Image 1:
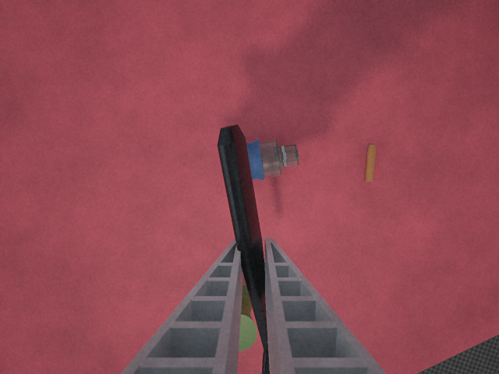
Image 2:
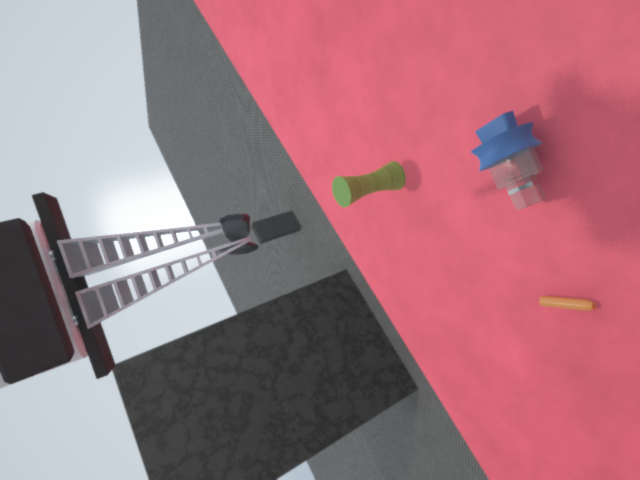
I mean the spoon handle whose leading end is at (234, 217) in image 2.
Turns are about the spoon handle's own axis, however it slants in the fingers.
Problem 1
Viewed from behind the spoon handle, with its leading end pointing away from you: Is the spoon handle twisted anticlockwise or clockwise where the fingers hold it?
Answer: Anticlockwise
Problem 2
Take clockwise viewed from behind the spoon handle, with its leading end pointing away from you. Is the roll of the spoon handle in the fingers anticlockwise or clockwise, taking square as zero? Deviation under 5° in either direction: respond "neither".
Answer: Anticlockwise
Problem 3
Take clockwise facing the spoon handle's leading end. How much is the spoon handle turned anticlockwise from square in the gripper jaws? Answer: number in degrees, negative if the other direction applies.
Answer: -14
